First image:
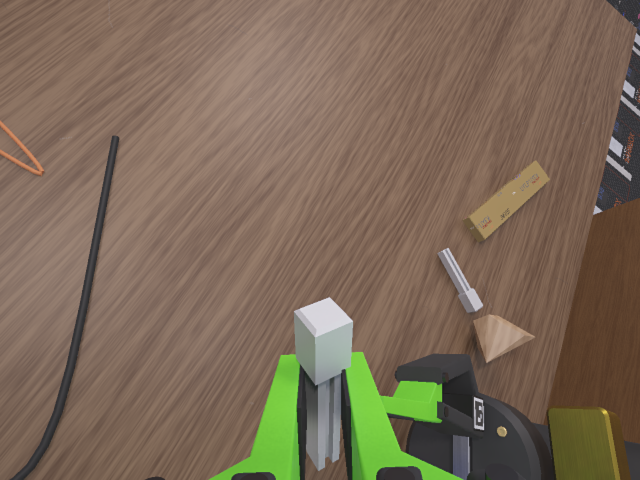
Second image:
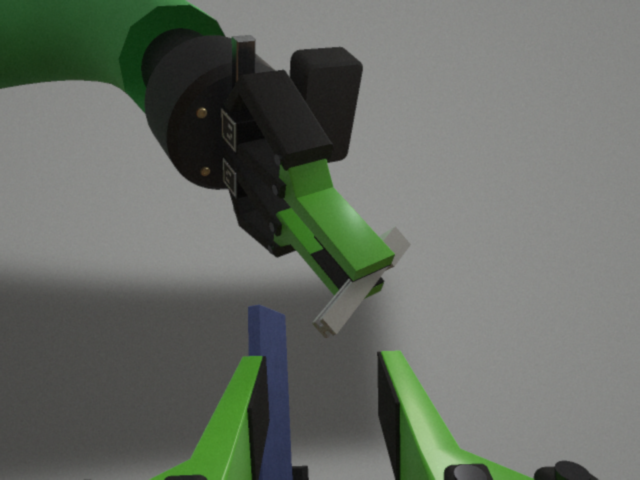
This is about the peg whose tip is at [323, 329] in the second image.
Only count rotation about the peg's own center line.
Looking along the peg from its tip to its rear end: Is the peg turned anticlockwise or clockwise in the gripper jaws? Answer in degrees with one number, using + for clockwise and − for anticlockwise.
+29
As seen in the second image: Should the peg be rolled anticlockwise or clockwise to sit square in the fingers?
Anticlockwise
